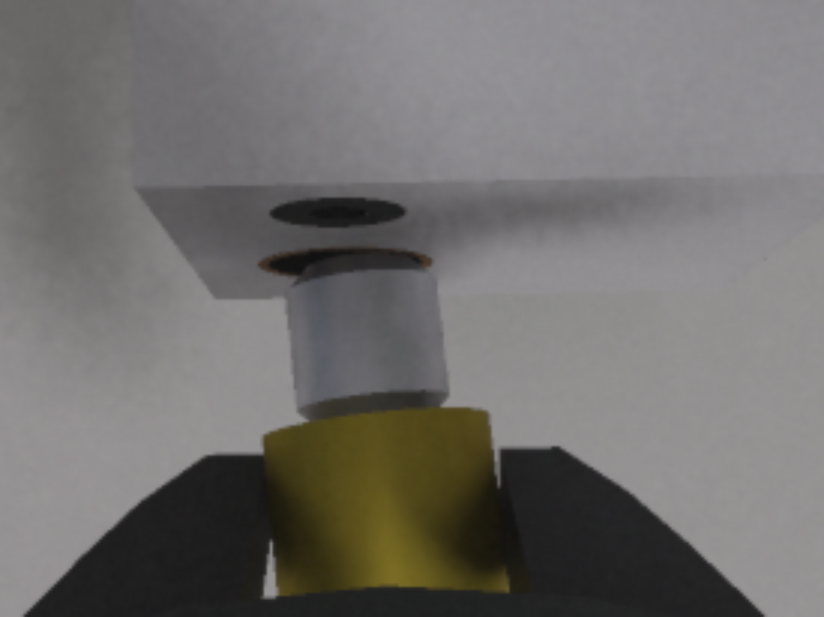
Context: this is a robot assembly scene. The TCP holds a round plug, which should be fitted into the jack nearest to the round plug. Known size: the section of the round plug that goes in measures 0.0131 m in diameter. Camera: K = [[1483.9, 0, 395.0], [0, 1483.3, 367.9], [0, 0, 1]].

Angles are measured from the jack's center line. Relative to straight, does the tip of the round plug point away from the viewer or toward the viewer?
away
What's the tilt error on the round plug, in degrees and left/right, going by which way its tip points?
5° left
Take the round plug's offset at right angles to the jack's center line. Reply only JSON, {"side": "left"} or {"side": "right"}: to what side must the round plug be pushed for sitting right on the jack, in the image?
{"side": "left"}
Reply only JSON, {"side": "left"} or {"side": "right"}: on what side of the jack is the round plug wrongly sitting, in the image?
{"side": "right"}
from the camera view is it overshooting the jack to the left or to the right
to the right
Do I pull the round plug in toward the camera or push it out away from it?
Push it out away from the camera, 2 mm.
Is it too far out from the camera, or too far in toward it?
Too far in toward the camera, 2 mm.
